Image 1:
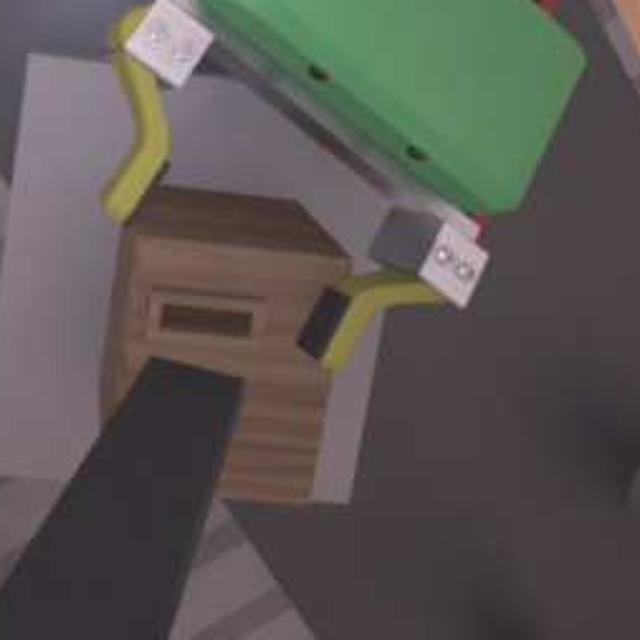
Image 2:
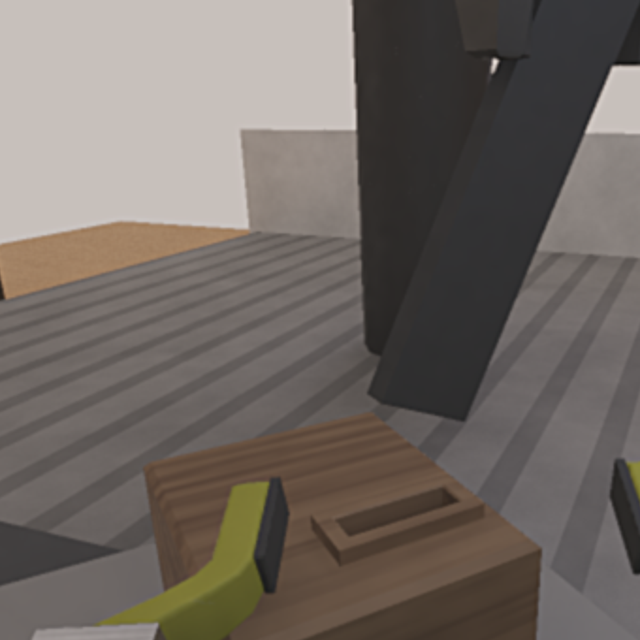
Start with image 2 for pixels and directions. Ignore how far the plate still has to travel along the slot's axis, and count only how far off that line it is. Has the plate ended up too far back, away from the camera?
Yes
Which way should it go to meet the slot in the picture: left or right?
Left
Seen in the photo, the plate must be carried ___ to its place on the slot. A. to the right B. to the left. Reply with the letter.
B
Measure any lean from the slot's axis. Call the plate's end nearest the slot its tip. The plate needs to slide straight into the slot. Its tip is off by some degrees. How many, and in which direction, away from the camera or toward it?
12 degrees, toward the camera.
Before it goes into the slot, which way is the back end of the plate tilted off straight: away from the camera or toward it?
The back end is tilted 12° away from the camera.
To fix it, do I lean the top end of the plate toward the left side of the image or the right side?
Left side
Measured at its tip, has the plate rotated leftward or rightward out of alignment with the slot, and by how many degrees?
Leftward, 22°
